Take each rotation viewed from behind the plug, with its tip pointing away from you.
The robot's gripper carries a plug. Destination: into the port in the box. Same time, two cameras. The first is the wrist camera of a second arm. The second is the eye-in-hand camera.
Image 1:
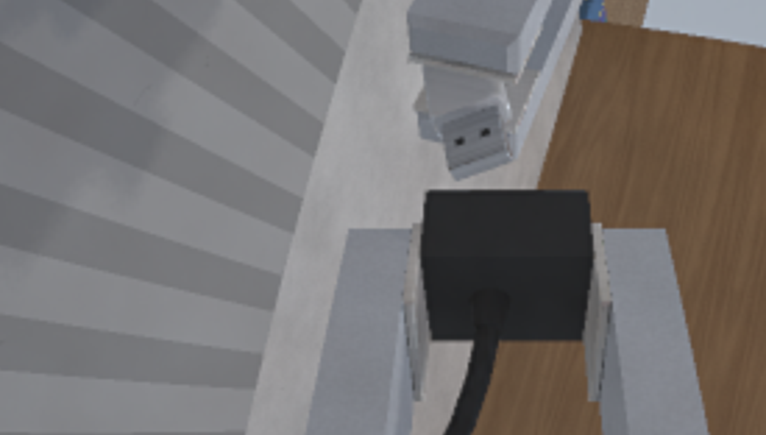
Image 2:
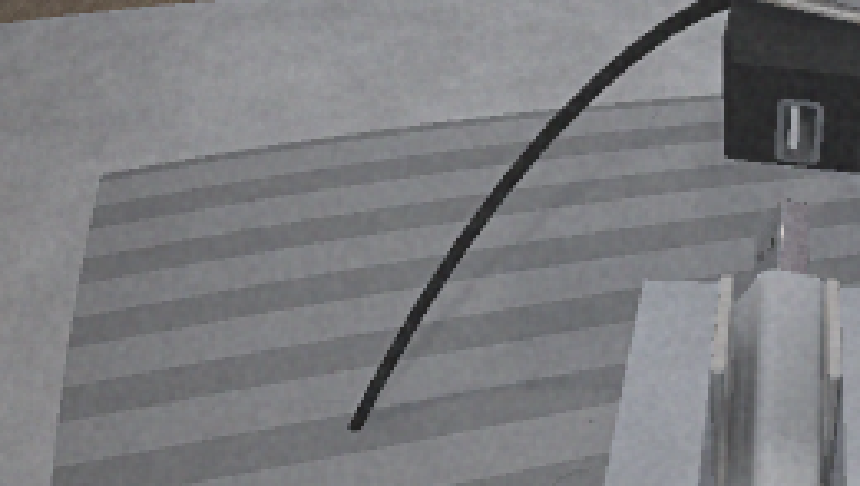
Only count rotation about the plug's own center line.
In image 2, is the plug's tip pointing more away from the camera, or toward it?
away

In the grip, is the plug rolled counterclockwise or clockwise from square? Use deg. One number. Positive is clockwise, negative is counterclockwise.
+19
